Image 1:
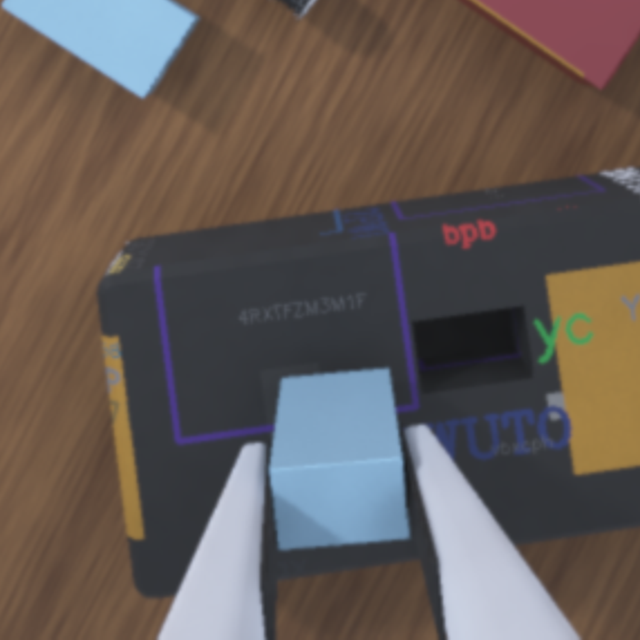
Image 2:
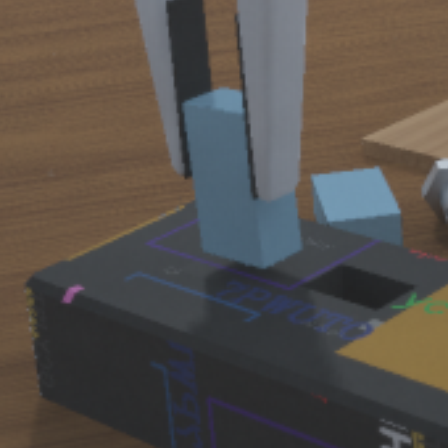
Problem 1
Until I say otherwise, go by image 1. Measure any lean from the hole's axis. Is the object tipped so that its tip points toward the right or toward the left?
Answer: Its tip points toward the right.

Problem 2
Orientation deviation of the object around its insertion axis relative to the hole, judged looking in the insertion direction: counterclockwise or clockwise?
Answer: clockwise

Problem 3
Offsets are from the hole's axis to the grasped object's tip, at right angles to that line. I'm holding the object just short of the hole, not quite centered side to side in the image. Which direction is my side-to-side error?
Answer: Leftward.

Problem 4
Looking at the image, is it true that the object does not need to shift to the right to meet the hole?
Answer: No
